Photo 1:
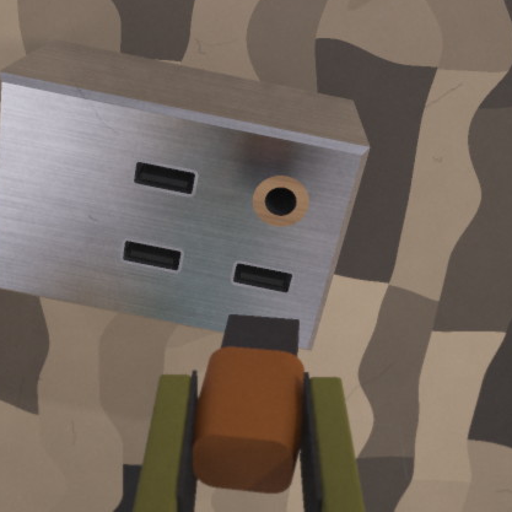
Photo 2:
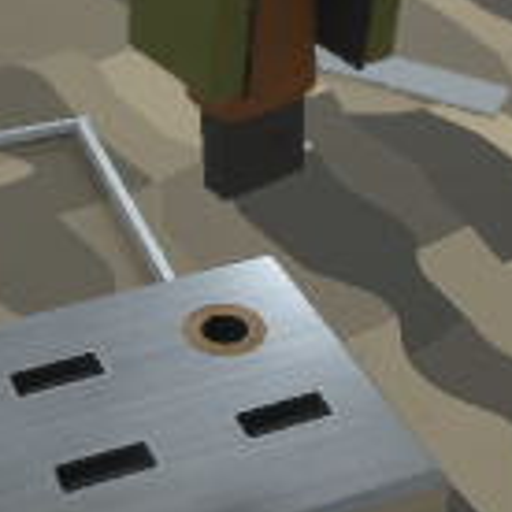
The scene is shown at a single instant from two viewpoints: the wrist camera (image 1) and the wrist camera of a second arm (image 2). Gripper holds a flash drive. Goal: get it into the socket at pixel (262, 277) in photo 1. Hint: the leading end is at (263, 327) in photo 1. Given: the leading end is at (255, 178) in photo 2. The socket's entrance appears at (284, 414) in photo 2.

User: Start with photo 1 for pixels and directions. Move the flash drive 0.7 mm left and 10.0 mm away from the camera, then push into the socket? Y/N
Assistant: No. Swing the flash drive's rear end 4° right, pivoting on its leading end. Turn it 11° clockwise, as seen from its rear end. Then make that move, and slide it straight in.

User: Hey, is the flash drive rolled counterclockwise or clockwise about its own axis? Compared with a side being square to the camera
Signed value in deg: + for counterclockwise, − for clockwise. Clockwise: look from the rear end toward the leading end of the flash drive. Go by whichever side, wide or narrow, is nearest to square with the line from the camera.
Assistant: 7
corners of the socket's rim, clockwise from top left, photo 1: (236, 262), (292, 273), (287, 292), (232, 281)
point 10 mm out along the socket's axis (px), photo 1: (261, 304)
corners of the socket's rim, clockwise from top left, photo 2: (232, 415), (317, 390), (335, 414), (248, 439)
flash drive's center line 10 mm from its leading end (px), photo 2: (252, 107)
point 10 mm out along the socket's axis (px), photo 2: (288, 356)
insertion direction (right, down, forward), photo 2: [-0.01, 0.70, 0.72]
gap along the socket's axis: 30.7 mm
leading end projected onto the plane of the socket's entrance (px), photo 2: (246, 370)
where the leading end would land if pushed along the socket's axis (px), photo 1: (267, 238)

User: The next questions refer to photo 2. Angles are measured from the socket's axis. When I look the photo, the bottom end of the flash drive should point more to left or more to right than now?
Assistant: left

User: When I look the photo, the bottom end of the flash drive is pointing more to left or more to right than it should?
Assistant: right
